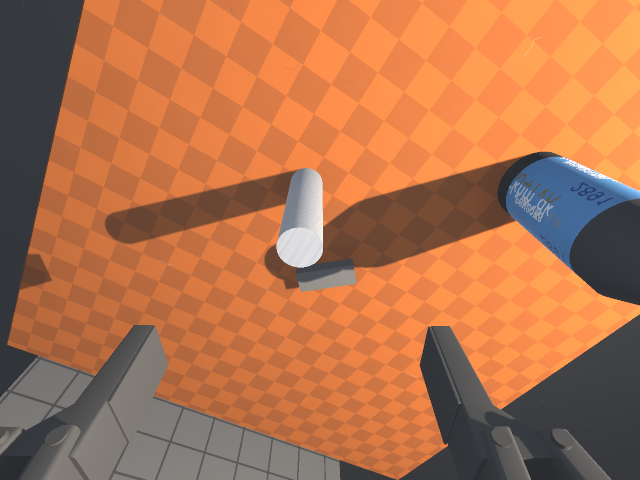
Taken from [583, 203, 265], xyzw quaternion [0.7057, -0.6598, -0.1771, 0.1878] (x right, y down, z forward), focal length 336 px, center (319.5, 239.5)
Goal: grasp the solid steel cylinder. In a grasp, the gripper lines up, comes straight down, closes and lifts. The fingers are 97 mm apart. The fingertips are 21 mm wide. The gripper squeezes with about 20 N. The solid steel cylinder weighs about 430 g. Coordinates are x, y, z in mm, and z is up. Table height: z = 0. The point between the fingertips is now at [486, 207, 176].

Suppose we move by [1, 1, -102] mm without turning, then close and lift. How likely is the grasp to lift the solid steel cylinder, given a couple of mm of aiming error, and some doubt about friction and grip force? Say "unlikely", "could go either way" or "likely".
likely

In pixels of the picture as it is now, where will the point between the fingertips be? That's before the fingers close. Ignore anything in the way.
[303, 221]

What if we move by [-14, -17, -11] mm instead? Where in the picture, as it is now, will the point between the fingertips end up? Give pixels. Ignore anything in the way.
[334, 351]

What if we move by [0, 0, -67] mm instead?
[301, 251]
